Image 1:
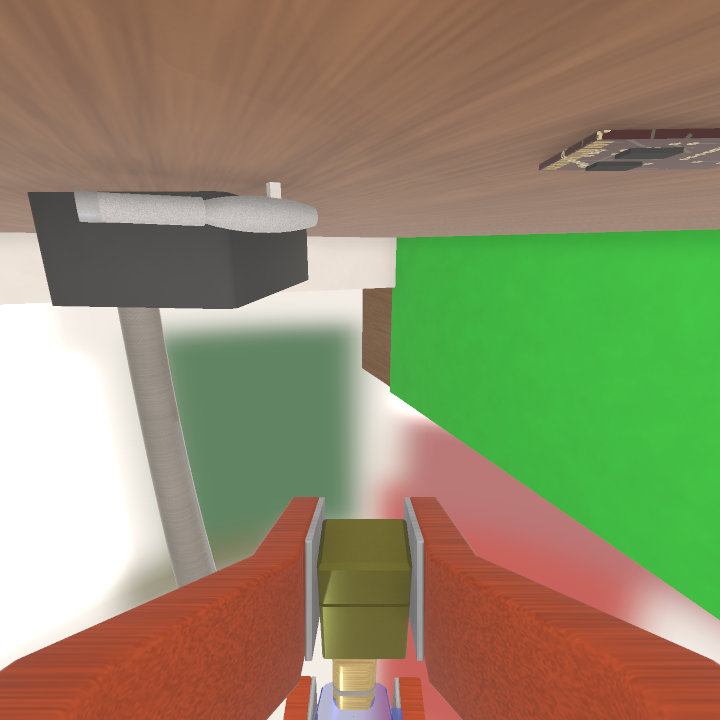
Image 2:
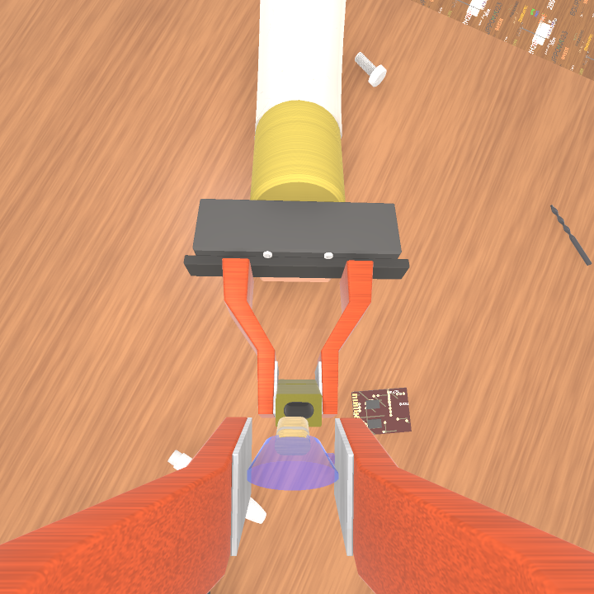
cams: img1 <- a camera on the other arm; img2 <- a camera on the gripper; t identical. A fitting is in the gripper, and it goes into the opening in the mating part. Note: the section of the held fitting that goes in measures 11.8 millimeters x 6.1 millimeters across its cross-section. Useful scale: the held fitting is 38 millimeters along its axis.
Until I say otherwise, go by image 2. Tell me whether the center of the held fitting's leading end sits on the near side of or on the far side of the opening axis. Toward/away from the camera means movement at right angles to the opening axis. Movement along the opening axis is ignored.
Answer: Far side
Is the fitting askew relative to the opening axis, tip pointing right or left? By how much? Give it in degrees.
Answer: Right, 1 degree
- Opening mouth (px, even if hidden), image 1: (364, 628)
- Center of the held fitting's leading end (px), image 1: (354, 653)
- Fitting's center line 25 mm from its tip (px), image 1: (353, 708)
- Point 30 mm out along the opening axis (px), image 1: (364, 701)
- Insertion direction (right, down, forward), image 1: [0.00, -0.92, -0.38]
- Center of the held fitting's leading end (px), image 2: (293, 424)
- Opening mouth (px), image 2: (298, 410)
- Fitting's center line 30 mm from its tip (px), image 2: (292, 461)
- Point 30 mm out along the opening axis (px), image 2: (301, 439)
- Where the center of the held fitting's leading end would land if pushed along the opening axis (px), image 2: (292, 414)
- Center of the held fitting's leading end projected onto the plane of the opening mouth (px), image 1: (354, 622)
